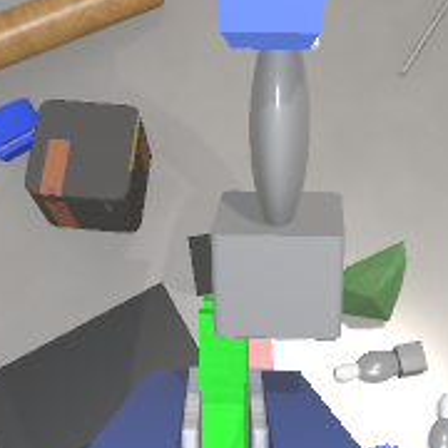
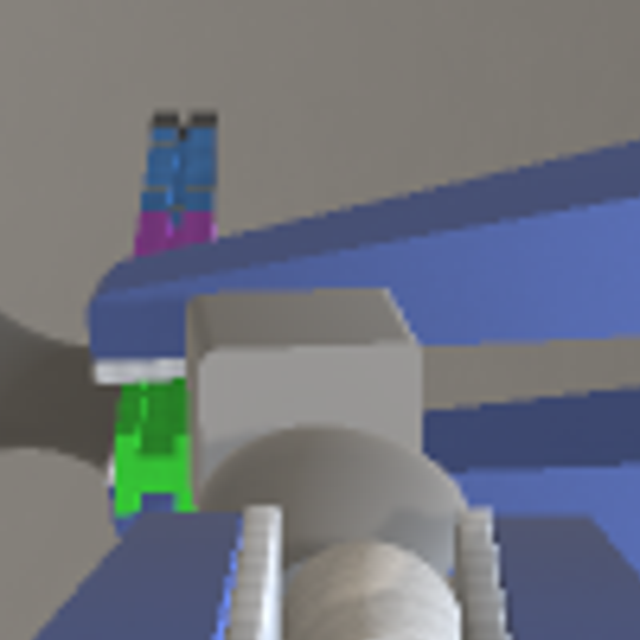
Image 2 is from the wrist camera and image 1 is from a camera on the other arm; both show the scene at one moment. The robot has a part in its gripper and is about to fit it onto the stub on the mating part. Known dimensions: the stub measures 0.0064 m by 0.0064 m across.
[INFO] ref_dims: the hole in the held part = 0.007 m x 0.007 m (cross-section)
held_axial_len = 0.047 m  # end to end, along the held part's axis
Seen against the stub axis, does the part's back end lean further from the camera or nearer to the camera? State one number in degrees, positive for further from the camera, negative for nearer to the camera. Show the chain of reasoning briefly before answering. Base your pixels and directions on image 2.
Leading end at (289, 387)
30 mm back along its center line: (346, 551)
If it were straight, that would be at (304, 551)
The difference has a component of 1.3 px further from the camera
At about 15.3 px/mm, that's 1.3 / 15.3 = 0.1 mm
Its back end leans asin(0.1 / 30) = 0° that way
So: 0
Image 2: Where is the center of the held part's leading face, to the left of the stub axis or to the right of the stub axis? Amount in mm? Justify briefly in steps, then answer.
Leading end at (289, 387), stub at (157, 474)
Gap along the axis ≈ 3.6 mm
Pushed straight on, it lands at (288, 371)
Its miss has a component of 130.5 px to the right
Scale that way ≈ 13.15 px/mm
Offset = 130.5 / 13.15 = 9.9 mm
So: Right, 9.9 mm
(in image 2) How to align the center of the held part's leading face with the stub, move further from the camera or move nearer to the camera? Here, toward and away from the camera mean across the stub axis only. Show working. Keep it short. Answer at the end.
Image 2: leading end at (289, 387), stub at (157, 474)
Image 1: leading end at (279, 310), stub at (223, 305)
Let g be the gap along the axis, d the offset away from image 2's camera, and s the offset to the right in image 2
s ≈ 9.9 mm
In image 2 it looks -7.0 mm out along the axis: 0.37 g + 0.93 d - 0.08 s = -7.0
In image 1 it looks -0.7 mm out along the axis: 0.93 g + 0.04 d - 0.38 s = -0.7
Solving: g = 3.6 mm, d = -8.1 mm
So: Further
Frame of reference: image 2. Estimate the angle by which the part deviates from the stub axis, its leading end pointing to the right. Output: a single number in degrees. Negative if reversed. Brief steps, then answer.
Leading end at (289, 387)
30 mm back along its center line: (346, 551)
If it were straight, that would be at (304, 551)
The difference has a component of 41.3 px to the right
At about 16.47 px/mm, that's 41.3 / 16.47 = 2.5 mm
Its back end leans asin(2.5 / 30) = 5° that way, so its leading end points to the left
So: -5
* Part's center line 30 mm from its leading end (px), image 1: (280, 74)
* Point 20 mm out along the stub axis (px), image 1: (222, 166)
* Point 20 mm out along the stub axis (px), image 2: (148, 584)
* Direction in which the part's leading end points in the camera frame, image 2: [-0.17, -0.25, 0.95]
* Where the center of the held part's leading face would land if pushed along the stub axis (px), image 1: (278, 336)
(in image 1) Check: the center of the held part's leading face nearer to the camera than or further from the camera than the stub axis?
Nearer
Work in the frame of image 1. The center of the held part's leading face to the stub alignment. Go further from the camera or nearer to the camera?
Further
